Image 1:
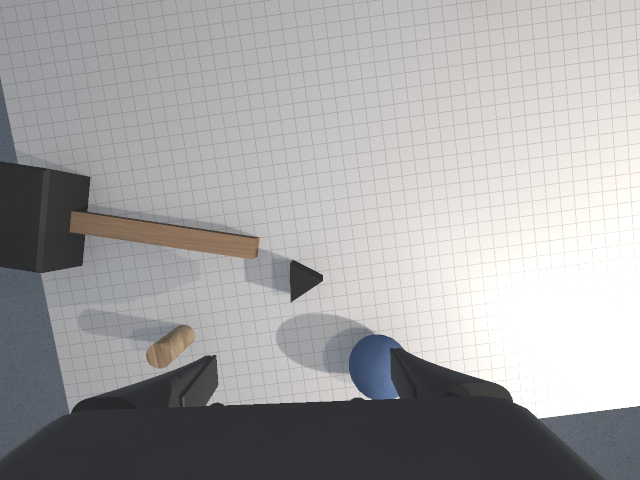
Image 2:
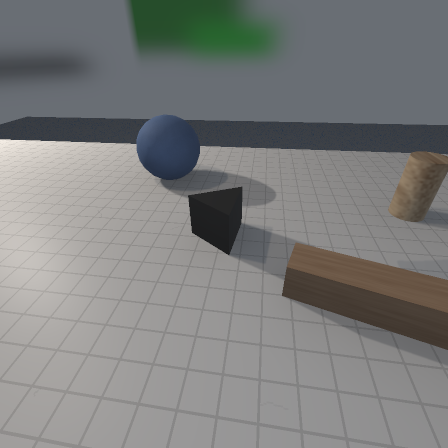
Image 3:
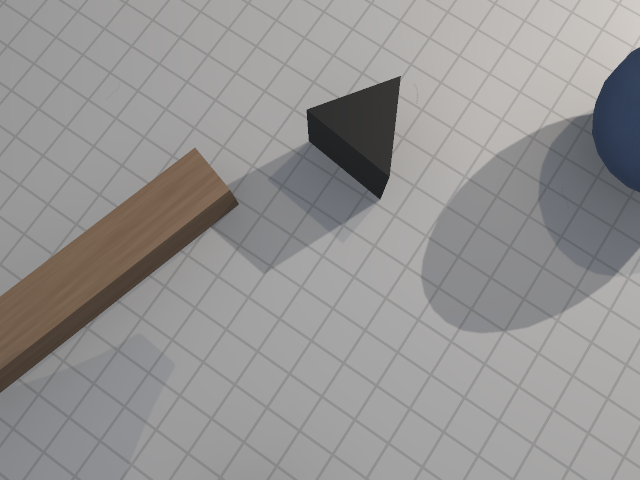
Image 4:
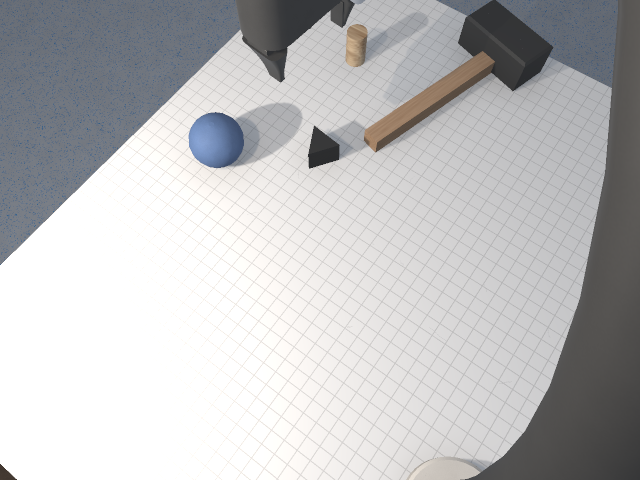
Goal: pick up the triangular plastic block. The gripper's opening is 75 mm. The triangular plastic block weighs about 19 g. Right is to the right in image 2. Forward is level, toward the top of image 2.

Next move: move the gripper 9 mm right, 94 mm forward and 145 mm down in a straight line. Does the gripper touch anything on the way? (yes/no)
yes
